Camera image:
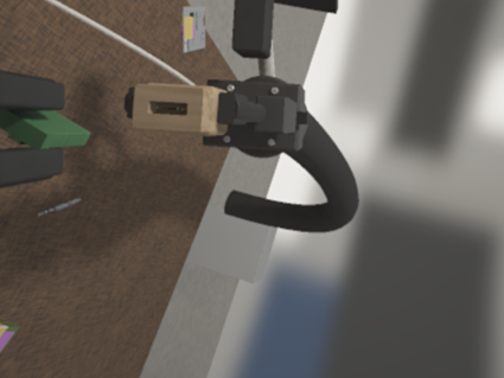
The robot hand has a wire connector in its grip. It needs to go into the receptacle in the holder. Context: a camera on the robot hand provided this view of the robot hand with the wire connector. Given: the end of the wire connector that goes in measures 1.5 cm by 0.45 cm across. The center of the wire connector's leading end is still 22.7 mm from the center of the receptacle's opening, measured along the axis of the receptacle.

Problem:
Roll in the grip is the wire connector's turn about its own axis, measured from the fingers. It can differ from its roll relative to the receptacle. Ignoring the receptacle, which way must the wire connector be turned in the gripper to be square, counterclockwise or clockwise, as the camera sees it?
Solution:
It must be turned counterclockwise in the gripper.
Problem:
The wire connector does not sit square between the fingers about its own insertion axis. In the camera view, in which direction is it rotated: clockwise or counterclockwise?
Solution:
Clockwise
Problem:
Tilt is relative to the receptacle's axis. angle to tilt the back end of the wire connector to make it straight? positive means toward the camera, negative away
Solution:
+3°
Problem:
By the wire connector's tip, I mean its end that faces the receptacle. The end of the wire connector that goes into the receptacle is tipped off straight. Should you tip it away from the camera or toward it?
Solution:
away
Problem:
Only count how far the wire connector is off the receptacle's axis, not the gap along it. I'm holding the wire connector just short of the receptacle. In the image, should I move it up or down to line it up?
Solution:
up
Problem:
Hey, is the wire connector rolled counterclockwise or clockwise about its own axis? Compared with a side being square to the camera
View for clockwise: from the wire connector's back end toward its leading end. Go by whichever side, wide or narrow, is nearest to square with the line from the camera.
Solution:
clockwise
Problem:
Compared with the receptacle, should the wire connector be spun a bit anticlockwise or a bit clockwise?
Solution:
anticlockwise
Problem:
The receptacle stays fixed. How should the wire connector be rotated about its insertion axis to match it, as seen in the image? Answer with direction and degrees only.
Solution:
counterclockwise 24 degrees
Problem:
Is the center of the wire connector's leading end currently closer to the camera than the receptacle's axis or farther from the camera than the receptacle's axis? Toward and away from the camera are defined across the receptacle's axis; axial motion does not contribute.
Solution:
farther
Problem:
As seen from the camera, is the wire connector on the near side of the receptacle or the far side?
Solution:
far
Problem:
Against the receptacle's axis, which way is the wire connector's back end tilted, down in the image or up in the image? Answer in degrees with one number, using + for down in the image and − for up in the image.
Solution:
0
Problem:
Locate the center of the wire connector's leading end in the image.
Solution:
(68, 127)
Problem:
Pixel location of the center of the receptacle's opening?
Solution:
(167, 108)
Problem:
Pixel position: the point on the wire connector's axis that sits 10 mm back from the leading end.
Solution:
(34, 127)
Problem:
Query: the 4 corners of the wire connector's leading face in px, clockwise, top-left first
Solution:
(52, 109), (91, 132), (85, 145), (46, 122)
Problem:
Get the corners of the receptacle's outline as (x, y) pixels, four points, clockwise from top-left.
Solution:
(148, 100), (187, 102), (186, 115), (147, 113)
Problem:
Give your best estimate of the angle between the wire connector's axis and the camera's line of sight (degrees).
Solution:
46°
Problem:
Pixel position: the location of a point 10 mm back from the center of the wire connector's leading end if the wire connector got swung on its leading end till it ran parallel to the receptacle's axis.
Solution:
(36, 127)
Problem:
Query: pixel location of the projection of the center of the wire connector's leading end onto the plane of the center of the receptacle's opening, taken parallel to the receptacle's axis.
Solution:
(121, 127)
